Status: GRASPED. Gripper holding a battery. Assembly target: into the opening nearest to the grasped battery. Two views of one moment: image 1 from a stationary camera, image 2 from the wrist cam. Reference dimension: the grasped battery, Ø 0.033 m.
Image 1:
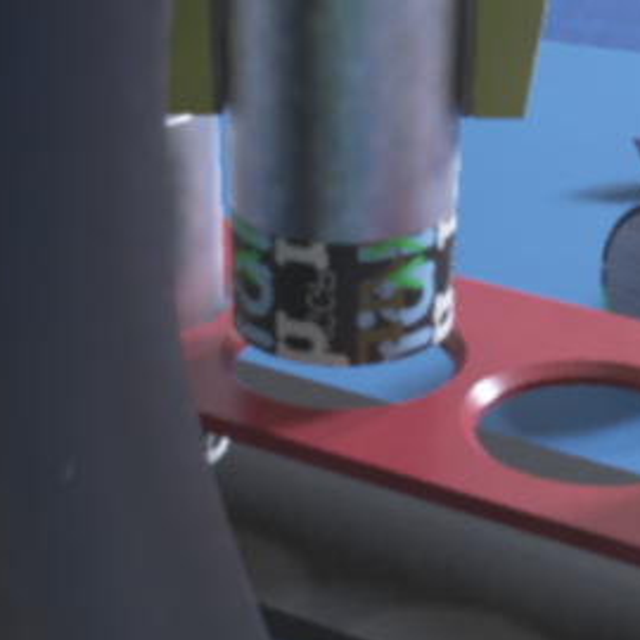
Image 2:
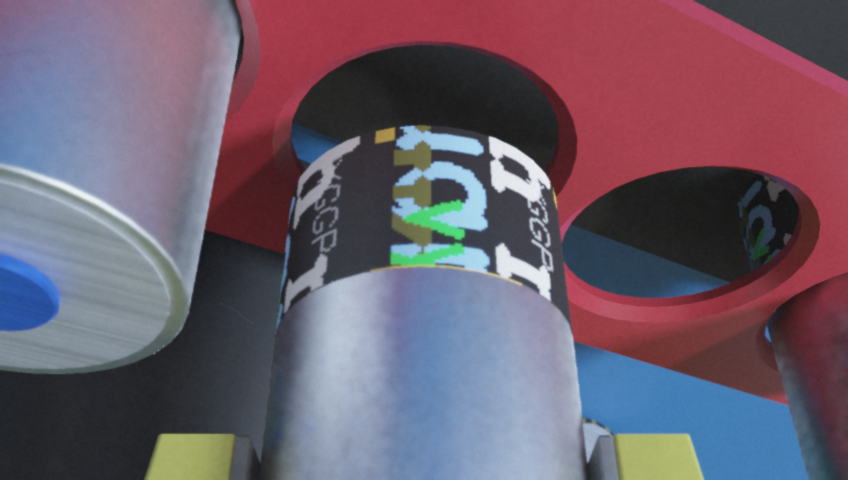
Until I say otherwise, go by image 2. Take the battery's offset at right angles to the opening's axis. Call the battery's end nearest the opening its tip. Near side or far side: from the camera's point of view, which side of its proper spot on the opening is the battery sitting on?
Far side
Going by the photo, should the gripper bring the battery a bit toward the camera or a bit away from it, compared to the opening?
A bit toward the camera, 3.2 mm.
